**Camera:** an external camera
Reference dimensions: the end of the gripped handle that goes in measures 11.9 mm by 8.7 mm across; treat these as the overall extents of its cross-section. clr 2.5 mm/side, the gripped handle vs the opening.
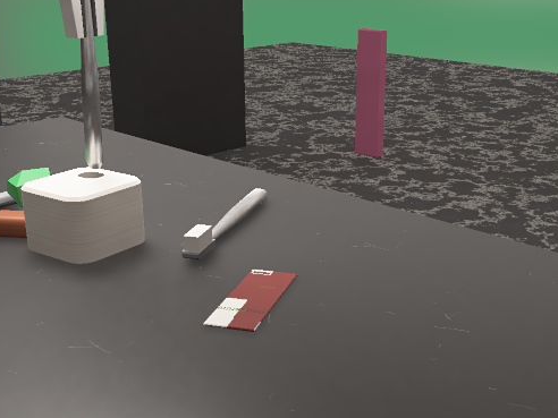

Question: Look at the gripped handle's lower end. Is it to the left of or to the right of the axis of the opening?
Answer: right
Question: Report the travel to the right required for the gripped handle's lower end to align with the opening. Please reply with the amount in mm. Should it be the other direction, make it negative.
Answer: -3
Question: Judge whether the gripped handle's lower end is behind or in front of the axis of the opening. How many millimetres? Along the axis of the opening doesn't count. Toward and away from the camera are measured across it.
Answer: Unclear from this view: probably between 4 mm in front and 8 mm behind. I'd look again from closer, or from another side.
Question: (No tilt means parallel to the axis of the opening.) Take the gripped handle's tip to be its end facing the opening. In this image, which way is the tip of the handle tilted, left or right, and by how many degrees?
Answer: Left, 2 degrees
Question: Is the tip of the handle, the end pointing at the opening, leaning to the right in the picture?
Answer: No
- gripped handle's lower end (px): (94, 167)
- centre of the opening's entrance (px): (90, 175)
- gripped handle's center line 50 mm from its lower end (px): (90, 84)
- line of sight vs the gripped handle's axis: 74 deg
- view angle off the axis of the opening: 75 deg
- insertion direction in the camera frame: [0.01, 0.92, 0.38]
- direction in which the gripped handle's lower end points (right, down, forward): [-0.02, 0.92, 0.40]
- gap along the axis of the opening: 3 mm
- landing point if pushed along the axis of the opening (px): (95, 172)
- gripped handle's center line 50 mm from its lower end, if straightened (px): (87, 84)
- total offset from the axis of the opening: 6 mm
